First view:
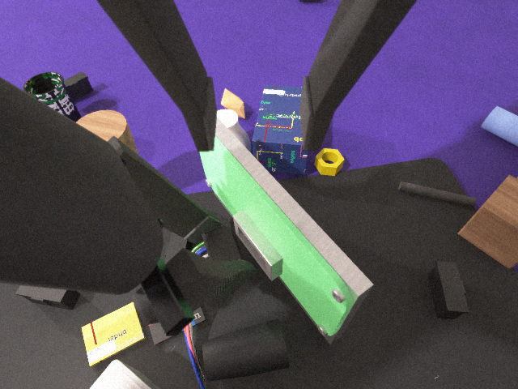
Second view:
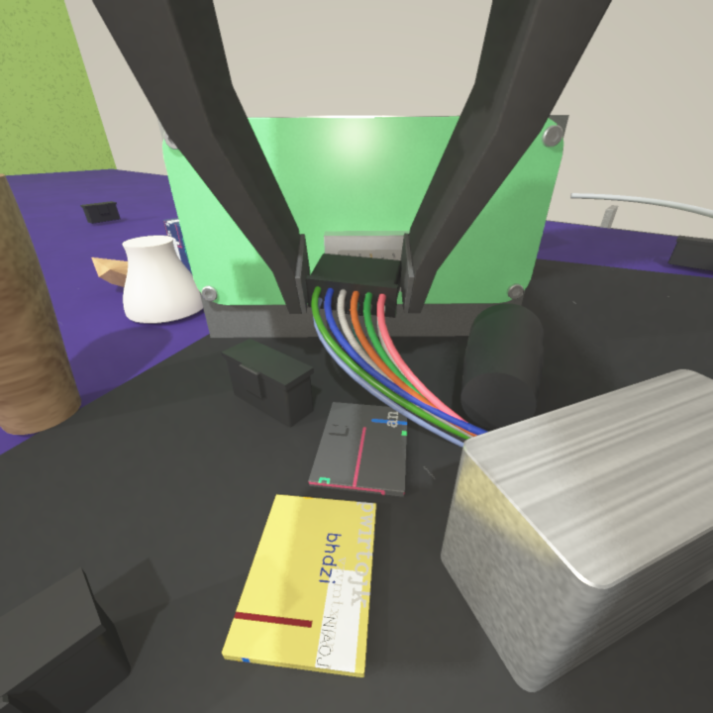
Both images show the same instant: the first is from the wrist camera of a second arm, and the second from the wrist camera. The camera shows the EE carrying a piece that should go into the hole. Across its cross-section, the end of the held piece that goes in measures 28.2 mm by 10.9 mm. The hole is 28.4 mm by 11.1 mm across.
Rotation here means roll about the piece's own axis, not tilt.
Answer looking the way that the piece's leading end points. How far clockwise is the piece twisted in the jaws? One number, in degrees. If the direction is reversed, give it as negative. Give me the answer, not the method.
-2

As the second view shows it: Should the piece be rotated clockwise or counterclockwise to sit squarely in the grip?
Clockwise

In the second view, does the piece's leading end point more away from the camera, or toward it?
Away

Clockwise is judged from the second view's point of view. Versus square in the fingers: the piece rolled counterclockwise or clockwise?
Counterclockwise

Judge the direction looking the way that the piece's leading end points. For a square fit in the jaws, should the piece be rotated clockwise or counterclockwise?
Clockwise
